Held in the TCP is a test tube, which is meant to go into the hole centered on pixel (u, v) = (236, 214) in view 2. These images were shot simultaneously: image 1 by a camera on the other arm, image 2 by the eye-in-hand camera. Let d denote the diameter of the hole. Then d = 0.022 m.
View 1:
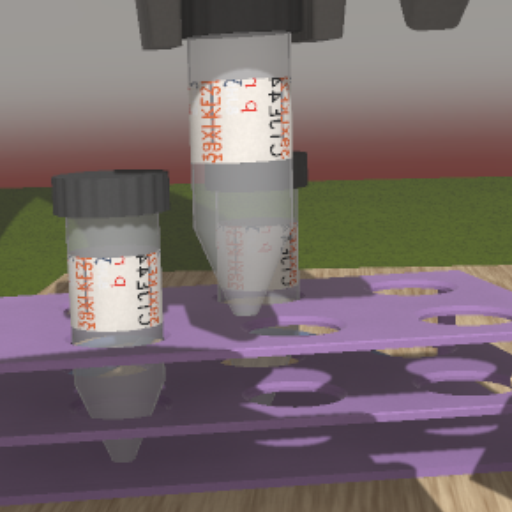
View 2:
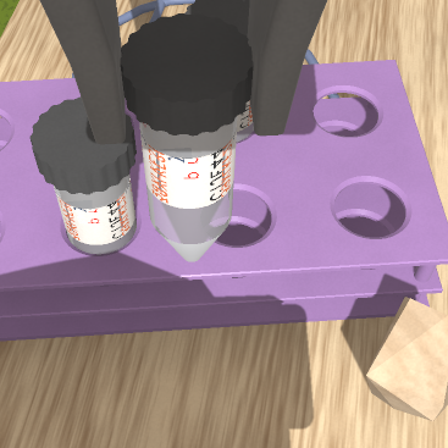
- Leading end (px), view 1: (245, 313)
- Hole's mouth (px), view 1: (293, 325)
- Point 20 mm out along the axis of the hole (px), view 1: (292, 241)
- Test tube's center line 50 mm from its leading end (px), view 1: (239, 80)
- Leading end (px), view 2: (191, 254)
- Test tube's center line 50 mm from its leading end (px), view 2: (188, 122)
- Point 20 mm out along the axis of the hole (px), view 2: (239, 170)
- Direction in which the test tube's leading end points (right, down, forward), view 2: [0.02, 0.52, 0.85]
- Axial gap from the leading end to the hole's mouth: 7.2 mm
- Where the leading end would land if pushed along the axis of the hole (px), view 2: (192, 268)
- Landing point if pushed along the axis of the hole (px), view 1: (246, 345)

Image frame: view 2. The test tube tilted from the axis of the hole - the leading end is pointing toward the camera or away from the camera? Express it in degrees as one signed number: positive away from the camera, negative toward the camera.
0

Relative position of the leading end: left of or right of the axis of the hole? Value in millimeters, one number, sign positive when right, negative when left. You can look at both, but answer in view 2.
-12.7

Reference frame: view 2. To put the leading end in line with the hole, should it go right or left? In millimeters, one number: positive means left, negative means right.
-12.7

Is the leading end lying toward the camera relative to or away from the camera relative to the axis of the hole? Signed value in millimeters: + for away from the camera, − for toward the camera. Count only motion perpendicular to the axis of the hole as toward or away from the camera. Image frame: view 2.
-20.2
